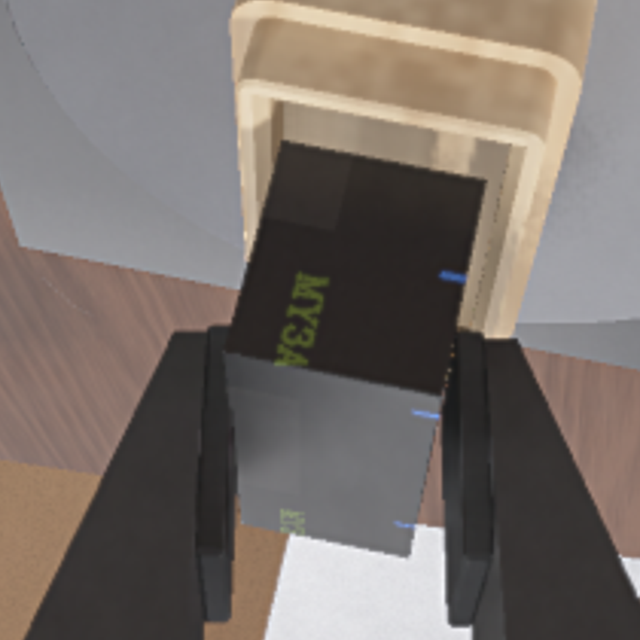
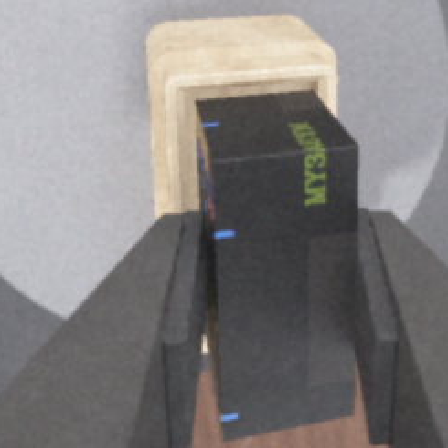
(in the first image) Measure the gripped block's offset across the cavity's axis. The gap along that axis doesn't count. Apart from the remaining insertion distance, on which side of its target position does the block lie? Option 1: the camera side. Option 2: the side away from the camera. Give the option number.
2
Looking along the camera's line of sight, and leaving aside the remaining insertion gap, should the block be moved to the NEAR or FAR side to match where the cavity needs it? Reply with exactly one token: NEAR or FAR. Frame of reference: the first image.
NEAR
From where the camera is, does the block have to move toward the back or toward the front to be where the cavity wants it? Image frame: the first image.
front
